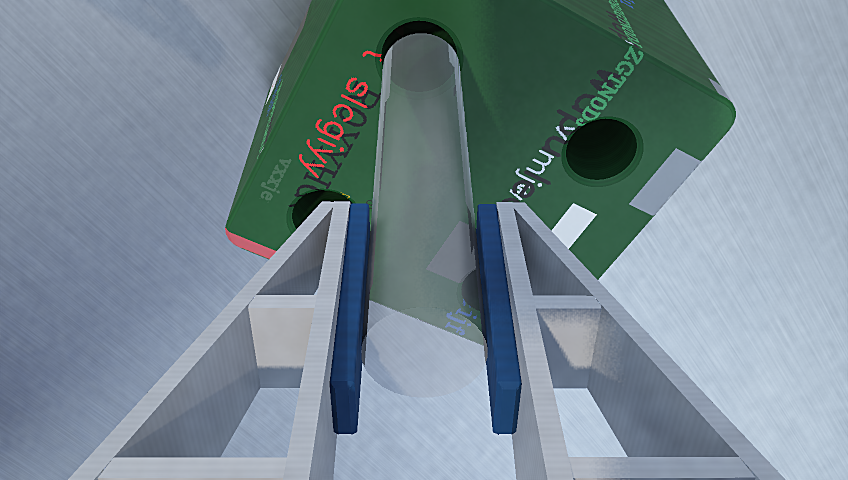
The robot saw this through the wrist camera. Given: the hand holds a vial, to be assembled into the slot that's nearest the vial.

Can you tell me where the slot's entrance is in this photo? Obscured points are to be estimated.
(419, 59)

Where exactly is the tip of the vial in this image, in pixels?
(421, 67)

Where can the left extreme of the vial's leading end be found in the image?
(386, 67)

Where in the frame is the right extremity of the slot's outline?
(457, 59)

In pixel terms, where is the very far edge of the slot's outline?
(419, 94)

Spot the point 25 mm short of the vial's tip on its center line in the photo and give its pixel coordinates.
(422, 147)

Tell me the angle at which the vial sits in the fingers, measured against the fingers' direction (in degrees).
0

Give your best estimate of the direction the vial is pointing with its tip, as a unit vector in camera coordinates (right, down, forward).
[-0.01, -0.60, 0.80]

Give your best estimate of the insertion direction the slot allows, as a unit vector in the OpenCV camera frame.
[-0.01, -0.60, 0.80]

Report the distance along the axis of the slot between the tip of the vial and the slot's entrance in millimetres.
9.5 mm

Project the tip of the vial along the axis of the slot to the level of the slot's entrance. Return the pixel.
(421, 42)

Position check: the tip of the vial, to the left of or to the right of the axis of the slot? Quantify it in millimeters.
0.3 mm right

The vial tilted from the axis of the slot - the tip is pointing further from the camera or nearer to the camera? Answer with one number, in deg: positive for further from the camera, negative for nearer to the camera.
0

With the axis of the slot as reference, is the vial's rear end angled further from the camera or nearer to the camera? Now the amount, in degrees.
0 degrees

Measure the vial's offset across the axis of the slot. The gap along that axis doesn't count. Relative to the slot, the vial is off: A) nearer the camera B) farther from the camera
A
